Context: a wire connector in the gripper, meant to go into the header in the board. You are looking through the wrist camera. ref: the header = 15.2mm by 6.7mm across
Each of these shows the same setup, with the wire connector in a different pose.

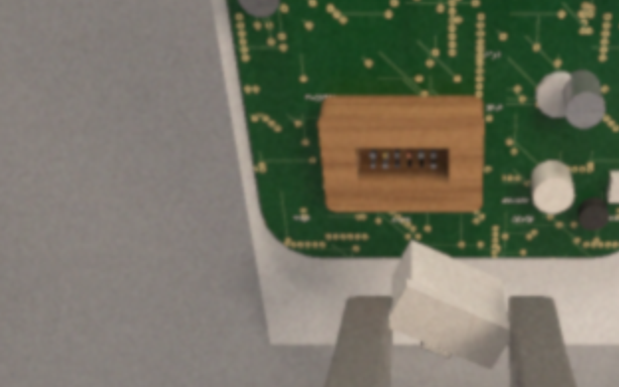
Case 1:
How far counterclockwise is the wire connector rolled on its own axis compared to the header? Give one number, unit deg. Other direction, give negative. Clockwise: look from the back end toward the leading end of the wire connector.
-27.5
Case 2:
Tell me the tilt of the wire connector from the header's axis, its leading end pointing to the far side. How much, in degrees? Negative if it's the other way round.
8.4
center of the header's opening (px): x=402, y=165

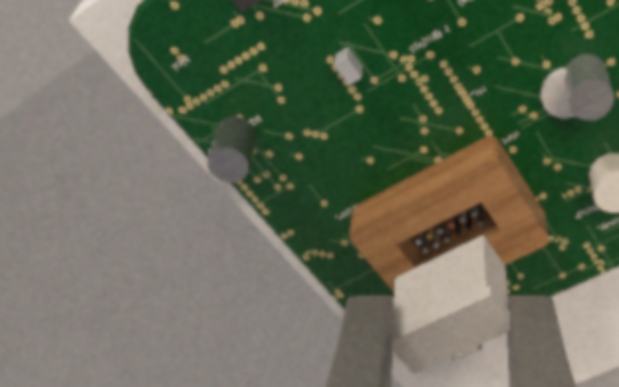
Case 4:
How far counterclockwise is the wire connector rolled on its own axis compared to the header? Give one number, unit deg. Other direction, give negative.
0.0
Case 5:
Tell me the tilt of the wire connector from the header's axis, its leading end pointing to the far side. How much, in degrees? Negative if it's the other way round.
0.2
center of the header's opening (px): x=449, y=238

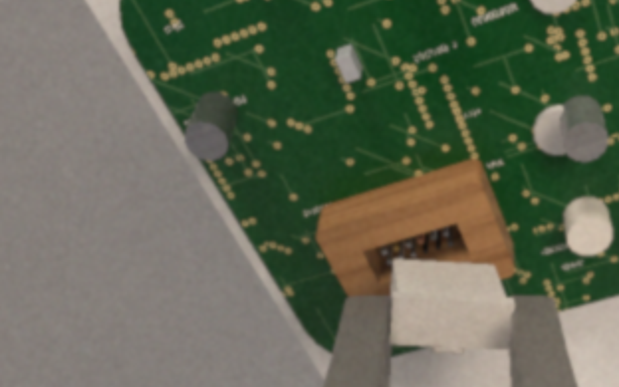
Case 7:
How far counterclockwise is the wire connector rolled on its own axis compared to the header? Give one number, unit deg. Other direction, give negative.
-26.7
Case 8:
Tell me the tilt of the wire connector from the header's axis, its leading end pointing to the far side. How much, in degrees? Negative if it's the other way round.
14.4
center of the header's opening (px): x=417, y=254

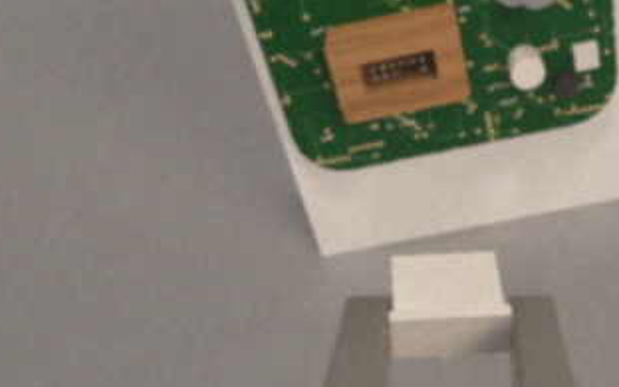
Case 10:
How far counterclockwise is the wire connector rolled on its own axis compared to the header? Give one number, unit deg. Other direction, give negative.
-10.3
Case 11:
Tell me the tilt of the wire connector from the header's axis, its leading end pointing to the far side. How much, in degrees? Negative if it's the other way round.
0.0
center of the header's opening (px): x=399, y=72

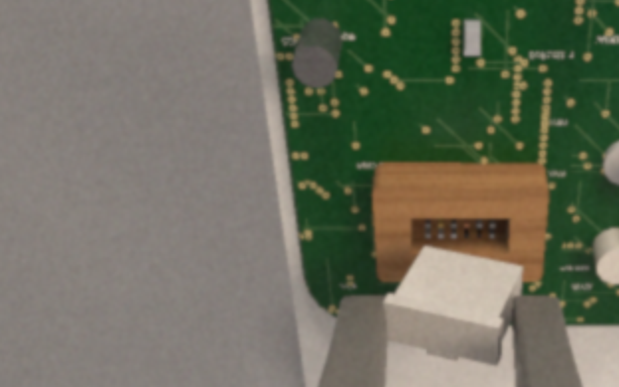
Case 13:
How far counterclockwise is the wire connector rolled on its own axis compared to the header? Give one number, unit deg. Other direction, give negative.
0.0
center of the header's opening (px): x=460, y=236

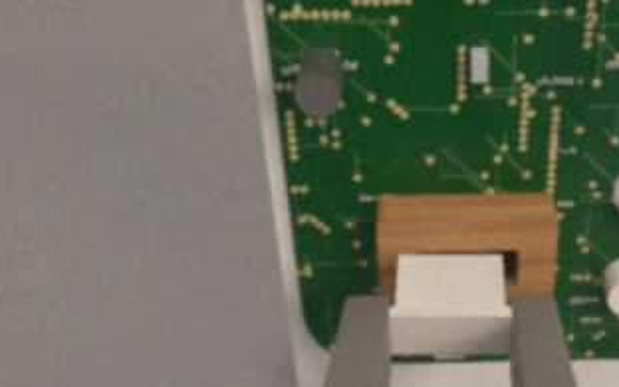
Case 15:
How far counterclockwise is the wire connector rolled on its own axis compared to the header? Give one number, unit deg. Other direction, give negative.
0.0
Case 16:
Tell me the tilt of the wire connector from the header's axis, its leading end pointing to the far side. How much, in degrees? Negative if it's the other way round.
-2.3
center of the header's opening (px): x=467, y=269

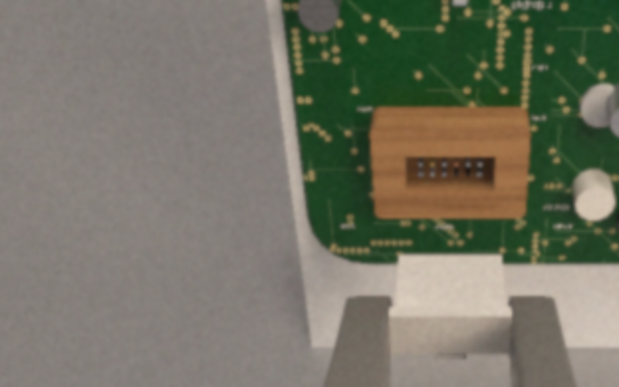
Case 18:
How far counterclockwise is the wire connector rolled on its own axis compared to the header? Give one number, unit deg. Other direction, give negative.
0.0
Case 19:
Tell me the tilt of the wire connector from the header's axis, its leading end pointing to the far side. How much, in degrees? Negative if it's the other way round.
0.0
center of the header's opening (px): x=450, y=174

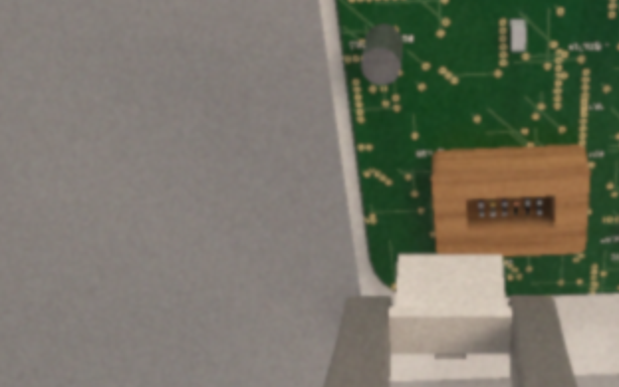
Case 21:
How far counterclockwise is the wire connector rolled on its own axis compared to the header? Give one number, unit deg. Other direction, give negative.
-2.7
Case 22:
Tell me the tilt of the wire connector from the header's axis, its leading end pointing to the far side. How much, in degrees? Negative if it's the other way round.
0.0
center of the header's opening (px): x=510, y=213
